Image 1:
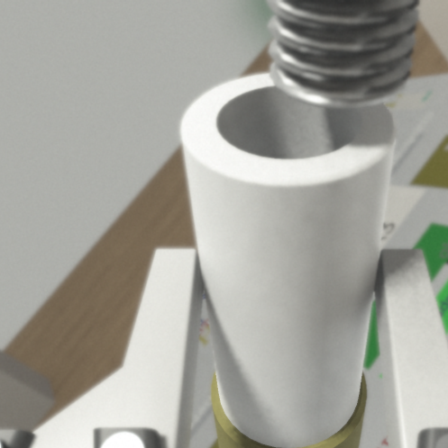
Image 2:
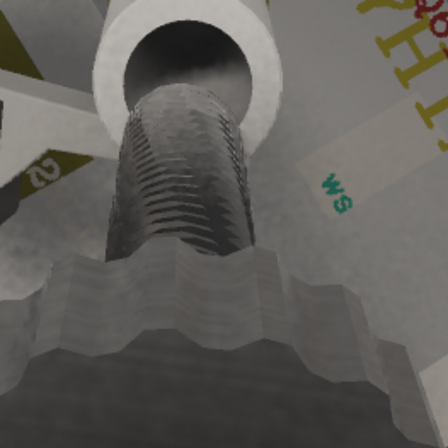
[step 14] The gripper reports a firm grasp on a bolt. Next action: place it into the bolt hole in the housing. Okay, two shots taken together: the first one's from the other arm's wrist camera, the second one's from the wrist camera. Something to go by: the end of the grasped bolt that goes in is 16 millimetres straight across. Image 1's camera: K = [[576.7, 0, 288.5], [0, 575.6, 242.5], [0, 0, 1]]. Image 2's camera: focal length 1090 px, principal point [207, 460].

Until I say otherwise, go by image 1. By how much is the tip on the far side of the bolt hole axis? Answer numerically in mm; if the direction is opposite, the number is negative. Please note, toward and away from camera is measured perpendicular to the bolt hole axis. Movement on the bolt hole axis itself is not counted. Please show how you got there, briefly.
Image 1: tip at [339, 77], bolt hole at [288, 118]
Image 2: tip at [181, 142], bolt hole at [187, 87]
Let g be the gap along the axis, d the offset away from image 1's camera, and s the offset to the right in image 1
s ≈ 5.6 mm
In image 1 it looks 4.6 mm out along the axis: 0.87 g + 0.5 d - 0.02 s = 4.6
In image 2 it looks -0.7 mm across the axis (right is positive): 0.98 d - 0.22 s = -0.7
Solving: g = 5.1 mm, d = 0.5 mm
=> 0.5
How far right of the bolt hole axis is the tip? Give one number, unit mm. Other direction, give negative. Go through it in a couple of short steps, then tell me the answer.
Tip at [339, 77], bolt hole at [288, 118]
Gap along the axis ≈ 5.1 mm
Pushed straight in, it lands at [336, 117]
Its miss has a component of 47.9 px right
Scale that way ≈ 8.49 px/mm
Offset = 47.9 / 8.49 = 5.6 mm
=> 5.6
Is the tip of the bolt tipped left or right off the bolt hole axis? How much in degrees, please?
0°
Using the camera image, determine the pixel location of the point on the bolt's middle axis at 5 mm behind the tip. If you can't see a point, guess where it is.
[342, 33]
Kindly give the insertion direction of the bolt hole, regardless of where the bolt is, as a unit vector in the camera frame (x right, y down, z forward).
[0.00, 0.74, 0.67]
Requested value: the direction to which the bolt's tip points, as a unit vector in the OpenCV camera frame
[0.00, 0.74, 0.67]
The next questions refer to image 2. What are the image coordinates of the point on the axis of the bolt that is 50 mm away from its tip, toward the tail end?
[181, 319]
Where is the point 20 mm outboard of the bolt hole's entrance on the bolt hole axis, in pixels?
[187, 137]
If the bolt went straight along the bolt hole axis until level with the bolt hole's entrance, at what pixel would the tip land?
[182, 129]
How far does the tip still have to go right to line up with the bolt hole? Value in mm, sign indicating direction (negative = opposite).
0.7
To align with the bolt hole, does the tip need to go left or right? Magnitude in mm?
right, 0.7 mm
